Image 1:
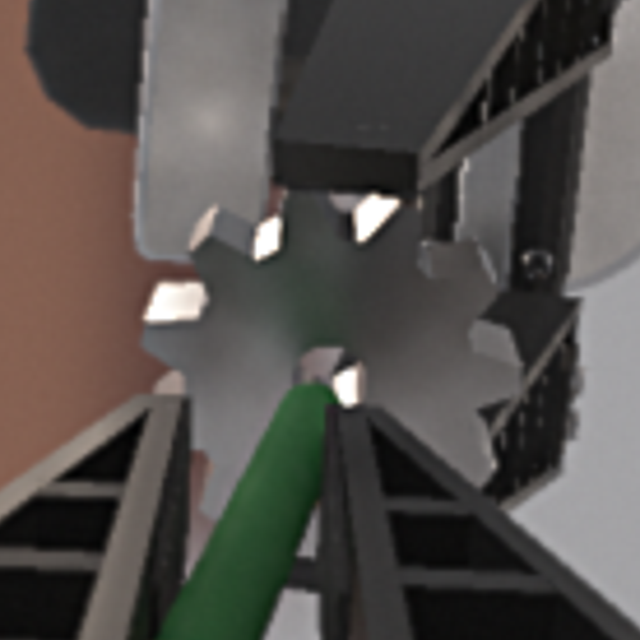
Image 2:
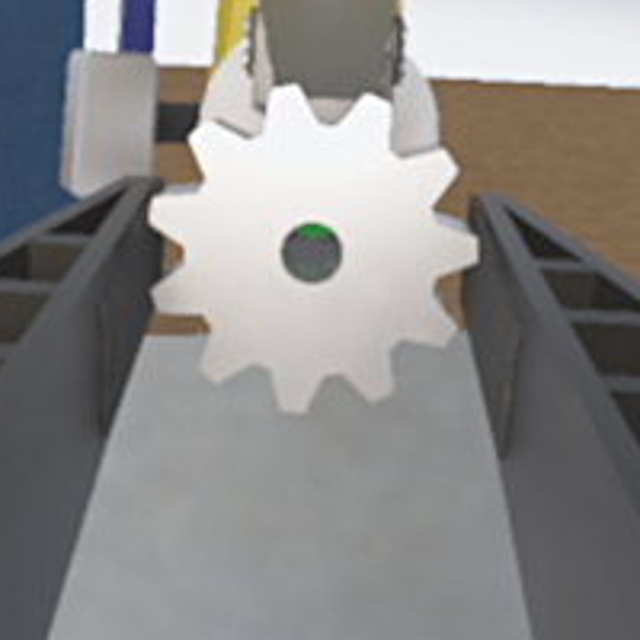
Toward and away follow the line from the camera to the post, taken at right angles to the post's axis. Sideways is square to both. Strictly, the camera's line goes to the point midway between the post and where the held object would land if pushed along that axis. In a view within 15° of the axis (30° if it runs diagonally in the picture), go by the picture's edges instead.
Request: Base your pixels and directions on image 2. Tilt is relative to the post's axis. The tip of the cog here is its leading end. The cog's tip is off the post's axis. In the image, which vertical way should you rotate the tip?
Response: Up
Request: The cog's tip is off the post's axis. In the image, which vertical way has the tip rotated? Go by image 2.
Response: Down
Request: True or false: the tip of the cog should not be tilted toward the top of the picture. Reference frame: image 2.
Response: False
